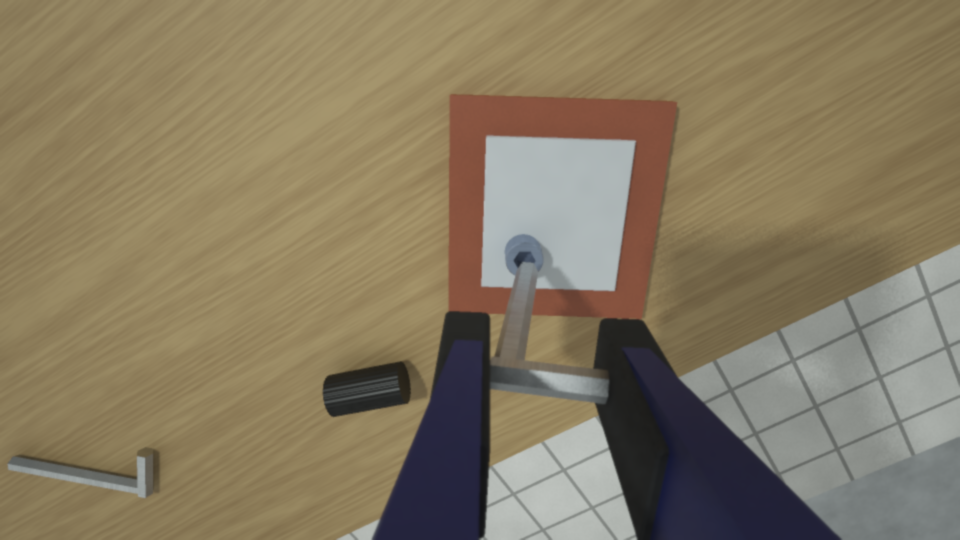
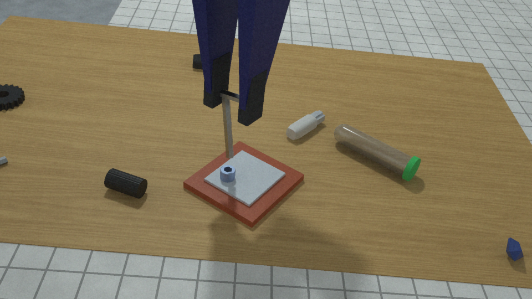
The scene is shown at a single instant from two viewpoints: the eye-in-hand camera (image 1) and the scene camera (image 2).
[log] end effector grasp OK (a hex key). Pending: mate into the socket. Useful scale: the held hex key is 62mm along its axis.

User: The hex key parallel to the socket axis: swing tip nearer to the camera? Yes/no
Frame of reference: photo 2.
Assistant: No

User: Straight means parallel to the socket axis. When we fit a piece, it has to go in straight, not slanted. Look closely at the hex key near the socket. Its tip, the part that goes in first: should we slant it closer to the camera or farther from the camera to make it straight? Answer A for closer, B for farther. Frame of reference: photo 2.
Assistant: B

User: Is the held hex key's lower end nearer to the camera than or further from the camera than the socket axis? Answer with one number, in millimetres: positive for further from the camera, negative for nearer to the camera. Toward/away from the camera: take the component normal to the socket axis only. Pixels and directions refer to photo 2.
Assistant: 1.2

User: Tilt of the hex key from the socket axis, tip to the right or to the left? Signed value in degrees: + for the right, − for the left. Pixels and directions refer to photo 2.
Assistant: 7

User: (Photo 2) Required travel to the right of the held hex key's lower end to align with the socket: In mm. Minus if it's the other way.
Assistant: -1.0

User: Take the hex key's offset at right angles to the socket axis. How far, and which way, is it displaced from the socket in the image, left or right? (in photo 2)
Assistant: 1.0 mm right
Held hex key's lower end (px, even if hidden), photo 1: [527, 270]
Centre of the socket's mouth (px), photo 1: [524, 260]
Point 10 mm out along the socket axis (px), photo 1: [526, 271]
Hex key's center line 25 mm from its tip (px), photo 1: [520, 304]
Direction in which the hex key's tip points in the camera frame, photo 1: [0.16, -0.37, 0.92]
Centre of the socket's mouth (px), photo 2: [227, 169]
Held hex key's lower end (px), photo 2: [230, 156]
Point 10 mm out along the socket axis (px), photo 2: [228, 160]
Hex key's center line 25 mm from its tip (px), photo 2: [228, 131]
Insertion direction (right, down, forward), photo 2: [-0.10, 0.79, 0.61]
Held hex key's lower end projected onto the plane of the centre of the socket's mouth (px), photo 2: [229, 168]
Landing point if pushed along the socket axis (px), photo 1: [524, 256]

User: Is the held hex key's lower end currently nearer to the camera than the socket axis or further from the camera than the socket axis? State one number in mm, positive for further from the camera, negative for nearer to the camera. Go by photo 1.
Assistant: -1.5

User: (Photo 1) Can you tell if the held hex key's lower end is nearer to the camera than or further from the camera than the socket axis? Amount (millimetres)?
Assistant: 1.5 mm nearer
